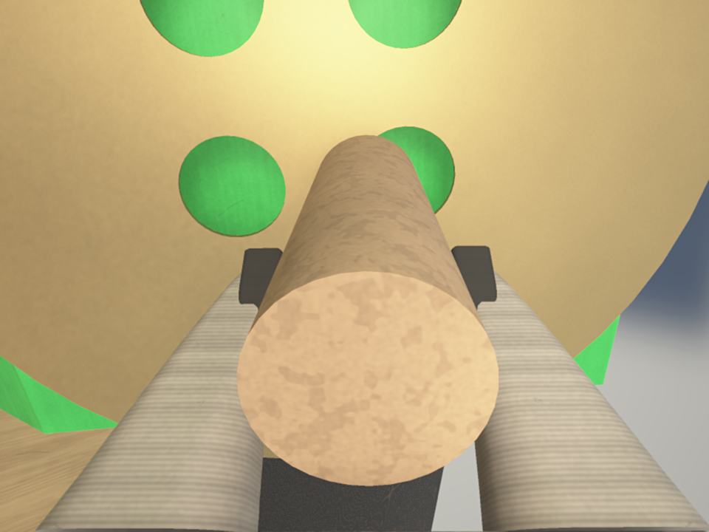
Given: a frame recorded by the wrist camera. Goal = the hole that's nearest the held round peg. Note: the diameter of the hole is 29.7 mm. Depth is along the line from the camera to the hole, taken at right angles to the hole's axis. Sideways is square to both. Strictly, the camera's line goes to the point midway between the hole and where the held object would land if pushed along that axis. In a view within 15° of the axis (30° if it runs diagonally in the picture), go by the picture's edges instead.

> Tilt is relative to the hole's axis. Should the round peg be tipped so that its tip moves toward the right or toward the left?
Its tip should move toward the left.
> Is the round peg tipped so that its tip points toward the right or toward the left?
Its tip points toward the right.
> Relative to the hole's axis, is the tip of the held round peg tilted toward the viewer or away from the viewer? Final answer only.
away
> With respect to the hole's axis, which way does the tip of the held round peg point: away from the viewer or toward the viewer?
away
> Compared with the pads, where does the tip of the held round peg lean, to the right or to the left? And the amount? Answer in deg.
0°
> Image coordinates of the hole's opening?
[404, 178]
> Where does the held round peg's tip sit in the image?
[366, 186]
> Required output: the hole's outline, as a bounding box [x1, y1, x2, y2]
[353, 126, 455, 226]
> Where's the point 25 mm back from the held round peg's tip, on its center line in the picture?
[366, 213]
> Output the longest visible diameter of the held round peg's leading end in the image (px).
101
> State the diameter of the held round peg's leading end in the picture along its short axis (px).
99
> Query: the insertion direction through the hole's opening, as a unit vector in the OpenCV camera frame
[-0.09, -0.44, 0.89]
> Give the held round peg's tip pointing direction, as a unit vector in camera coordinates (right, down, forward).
[0.01, -0.40, 0.92]
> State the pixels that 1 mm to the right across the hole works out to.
3.5
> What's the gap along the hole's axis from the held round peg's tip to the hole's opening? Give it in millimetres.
3.2 mm
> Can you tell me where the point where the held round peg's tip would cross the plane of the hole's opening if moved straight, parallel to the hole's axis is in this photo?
[365, 183]
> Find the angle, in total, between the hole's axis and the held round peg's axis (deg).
6
